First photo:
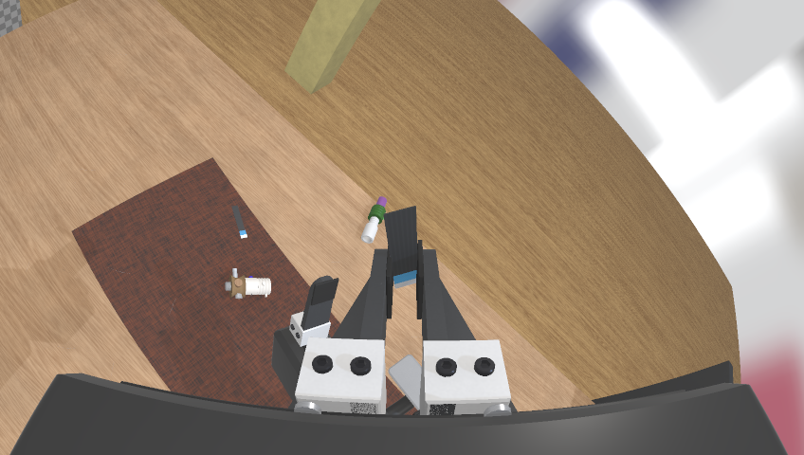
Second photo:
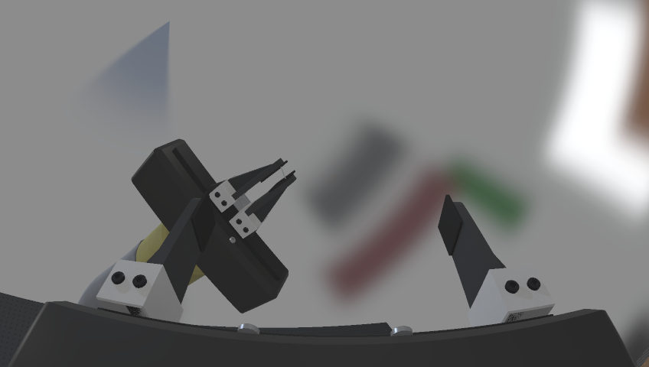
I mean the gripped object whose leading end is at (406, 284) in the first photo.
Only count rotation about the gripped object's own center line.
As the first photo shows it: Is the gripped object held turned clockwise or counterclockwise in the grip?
counterclockwise
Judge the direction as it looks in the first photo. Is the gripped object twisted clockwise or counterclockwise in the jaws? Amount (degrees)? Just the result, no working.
17° counterclockwise
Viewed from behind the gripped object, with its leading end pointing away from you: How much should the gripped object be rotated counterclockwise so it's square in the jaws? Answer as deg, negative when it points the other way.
-17
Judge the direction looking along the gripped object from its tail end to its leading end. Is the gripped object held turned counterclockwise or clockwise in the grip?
counterclockwise
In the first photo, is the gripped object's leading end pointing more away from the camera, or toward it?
away
